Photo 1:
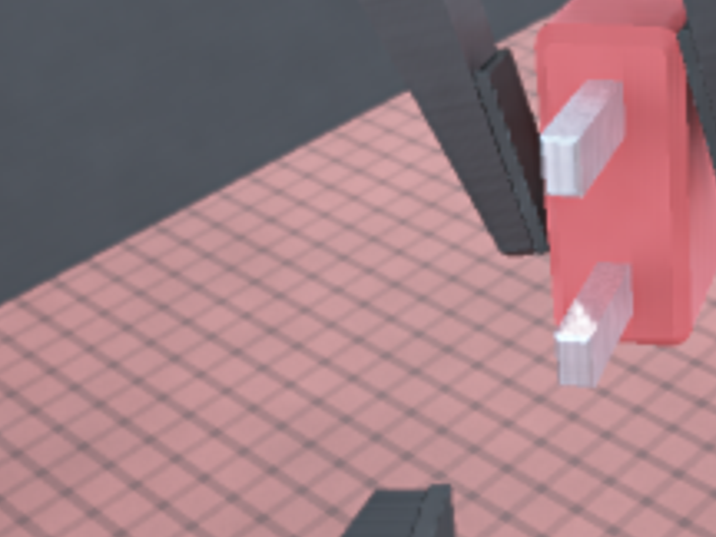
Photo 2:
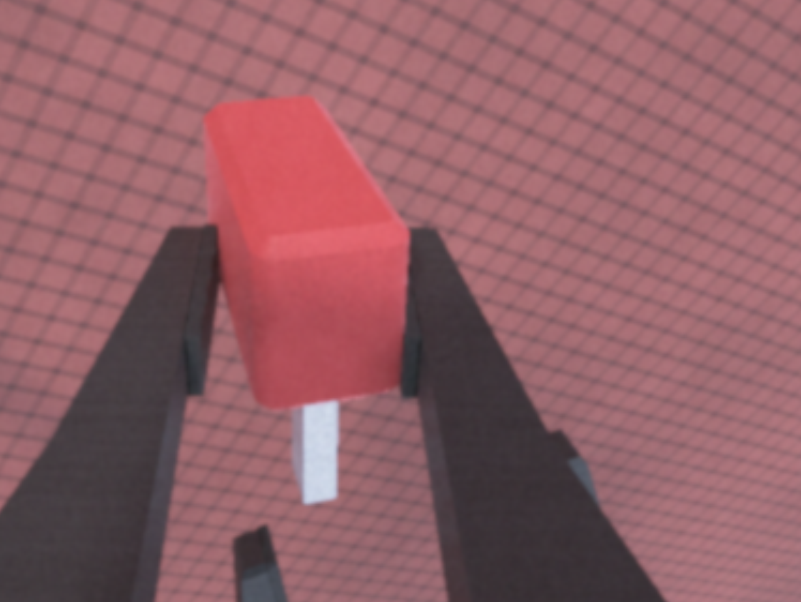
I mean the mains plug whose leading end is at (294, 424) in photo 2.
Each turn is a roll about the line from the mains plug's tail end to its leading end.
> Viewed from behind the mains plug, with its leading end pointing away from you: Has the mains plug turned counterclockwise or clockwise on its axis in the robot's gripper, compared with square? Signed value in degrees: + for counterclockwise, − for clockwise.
14
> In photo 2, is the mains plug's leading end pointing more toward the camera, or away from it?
away
